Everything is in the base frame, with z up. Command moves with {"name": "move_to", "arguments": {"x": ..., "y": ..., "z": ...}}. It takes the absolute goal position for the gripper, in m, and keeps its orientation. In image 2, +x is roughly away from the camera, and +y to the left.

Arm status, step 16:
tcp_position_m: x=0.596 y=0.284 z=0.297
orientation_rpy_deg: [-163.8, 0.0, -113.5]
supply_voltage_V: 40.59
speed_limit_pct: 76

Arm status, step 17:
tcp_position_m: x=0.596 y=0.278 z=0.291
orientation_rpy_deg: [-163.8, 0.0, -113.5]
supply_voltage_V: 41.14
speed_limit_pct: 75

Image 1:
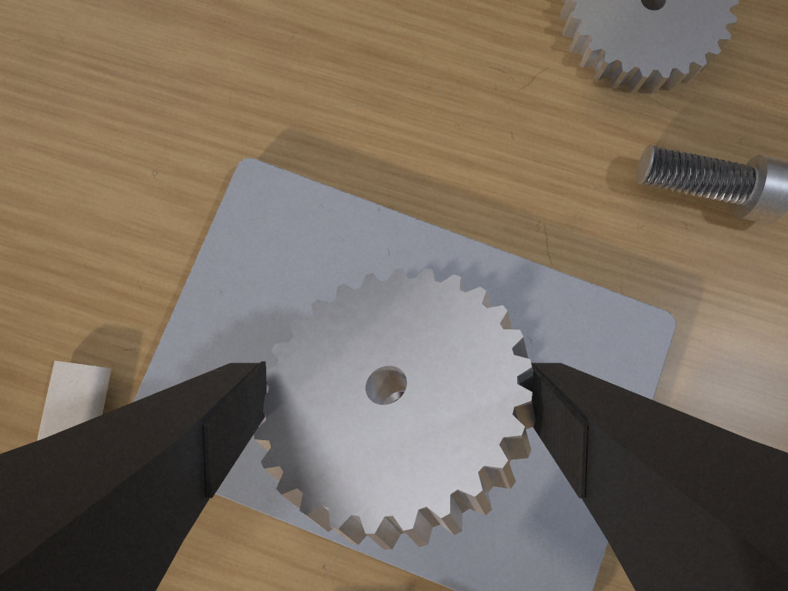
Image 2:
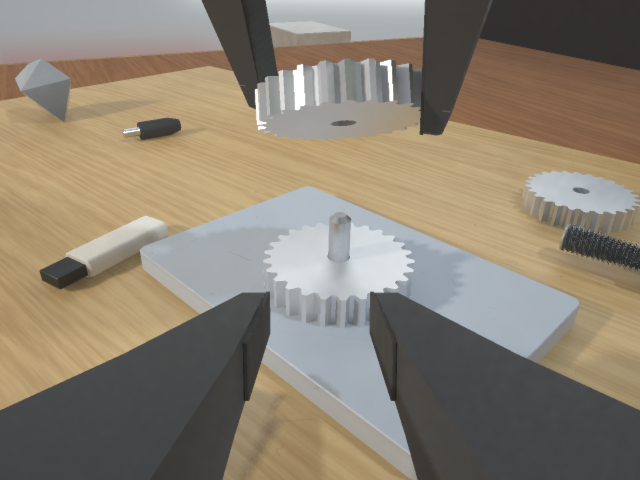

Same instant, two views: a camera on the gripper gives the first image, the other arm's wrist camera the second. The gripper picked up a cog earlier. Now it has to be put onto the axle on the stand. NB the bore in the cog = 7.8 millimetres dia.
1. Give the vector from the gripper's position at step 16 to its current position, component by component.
x=0.000 y=-0.006 z=-0.006
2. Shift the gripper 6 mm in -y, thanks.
{"name": "move_to", "arguments": {"x": 0.596, "y": 0.272, "z": 0.291}}
